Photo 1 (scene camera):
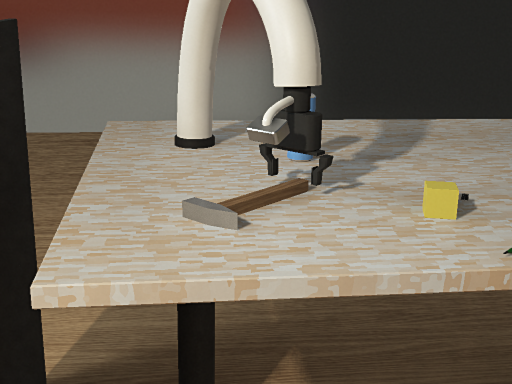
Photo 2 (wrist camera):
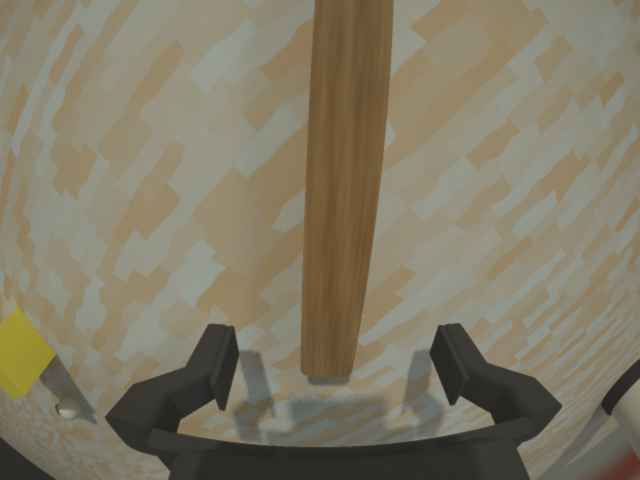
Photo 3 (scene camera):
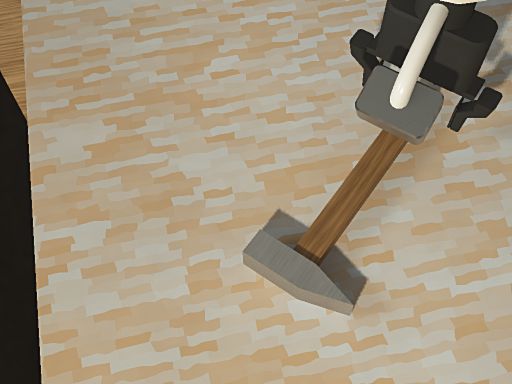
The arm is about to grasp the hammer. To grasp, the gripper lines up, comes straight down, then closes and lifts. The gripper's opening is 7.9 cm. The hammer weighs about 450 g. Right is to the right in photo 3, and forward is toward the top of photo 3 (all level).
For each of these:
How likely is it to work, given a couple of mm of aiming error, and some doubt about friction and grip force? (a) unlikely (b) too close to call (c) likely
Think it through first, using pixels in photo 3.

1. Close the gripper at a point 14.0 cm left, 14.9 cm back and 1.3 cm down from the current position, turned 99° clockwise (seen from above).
Open fingertips: [234, 283] and [296, 221]
Their height above the table: 1.0 cm
Way in: clear.
The fingers overlap it by 1.6 cm from their tips.
Width at the pads: 2.6 cm
Once gripped, the pads press on it head-on.
Weight: about 450 g
Center of mass: [301, 258], 3.2 cm horizontally from the middle of where it's gripped
The pads can hold that.
Answer: c
